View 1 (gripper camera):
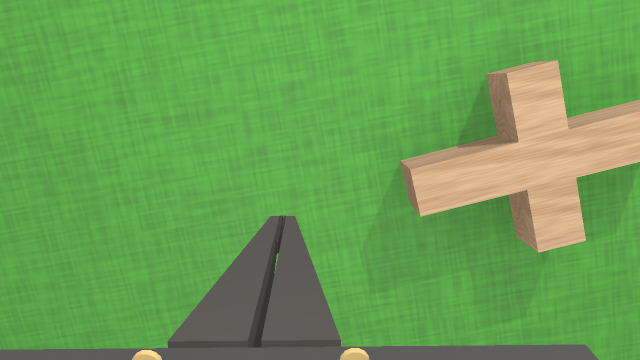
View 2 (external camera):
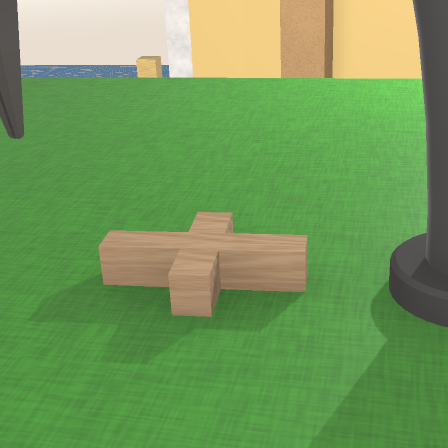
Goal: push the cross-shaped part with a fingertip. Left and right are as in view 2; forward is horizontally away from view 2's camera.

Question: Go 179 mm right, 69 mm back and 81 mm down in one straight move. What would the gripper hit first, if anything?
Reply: The cross-shaped part
